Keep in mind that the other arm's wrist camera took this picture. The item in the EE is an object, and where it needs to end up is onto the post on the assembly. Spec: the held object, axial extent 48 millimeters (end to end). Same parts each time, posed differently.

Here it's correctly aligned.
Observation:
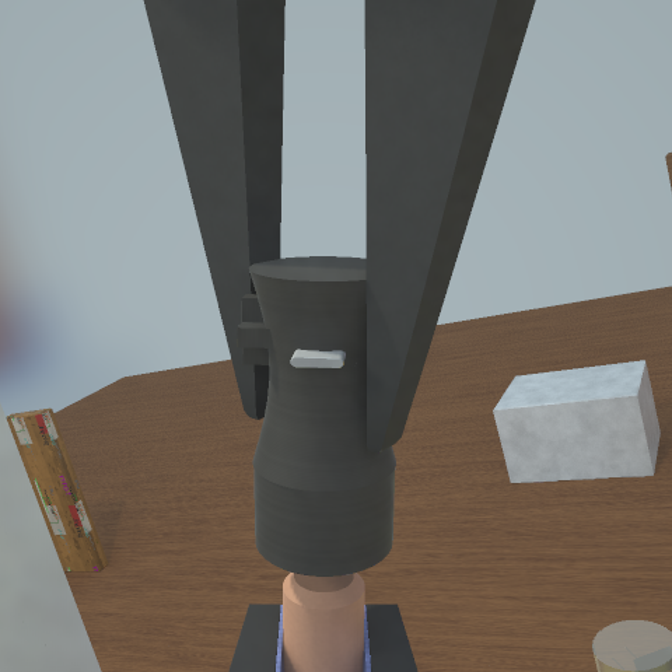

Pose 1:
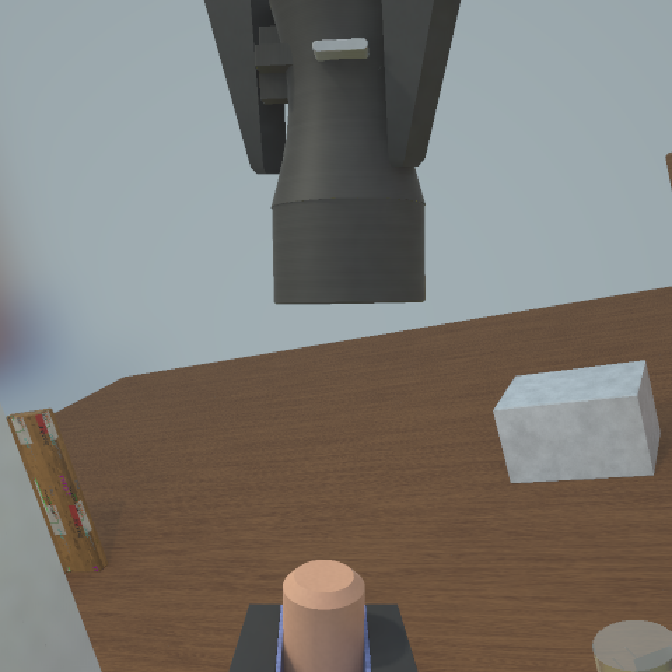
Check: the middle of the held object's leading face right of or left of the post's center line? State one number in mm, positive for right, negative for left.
3.9
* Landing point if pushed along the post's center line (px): [345, 581]

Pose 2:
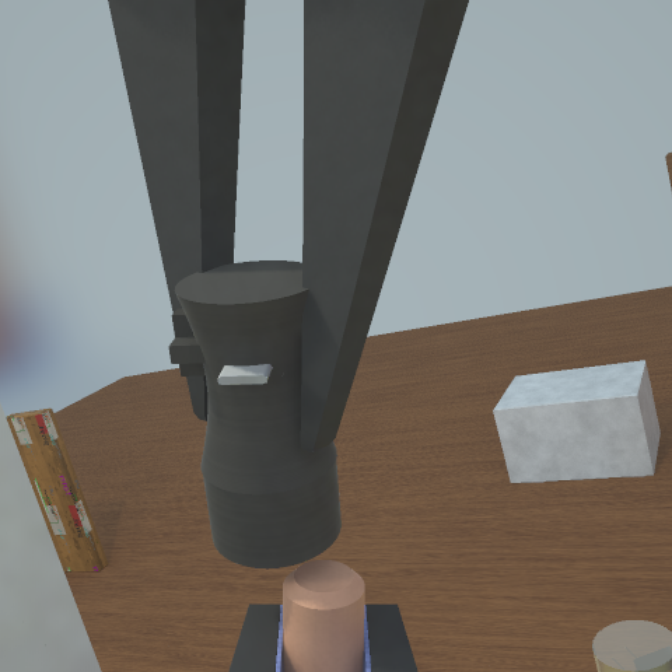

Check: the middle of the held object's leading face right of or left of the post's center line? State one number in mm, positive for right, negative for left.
-8.5
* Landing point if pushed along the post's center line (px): [277, 551]

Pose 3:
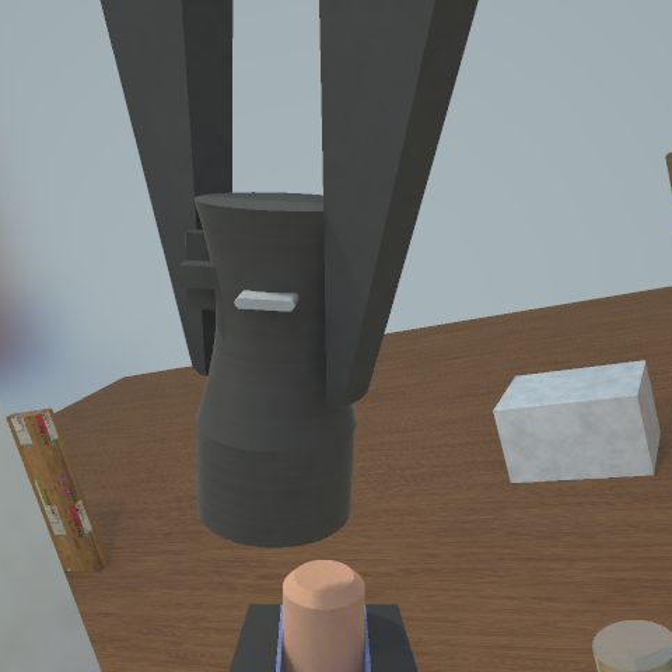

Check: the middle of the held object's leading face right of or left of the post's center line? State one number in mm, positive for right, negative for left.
-8.3
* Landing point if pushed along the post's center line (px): [275, 611]

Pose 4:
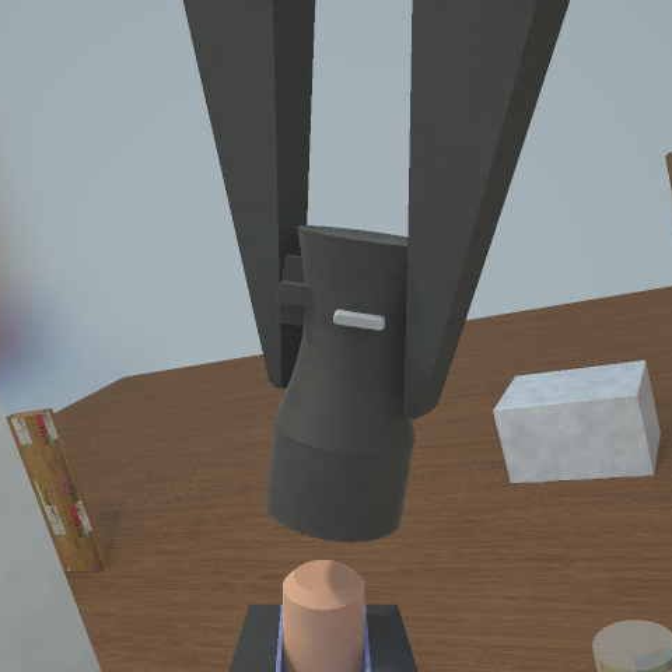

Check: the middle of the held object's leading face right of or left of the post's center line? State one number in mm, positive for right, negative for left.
1.6
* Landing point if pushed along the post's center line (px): [332, 571]
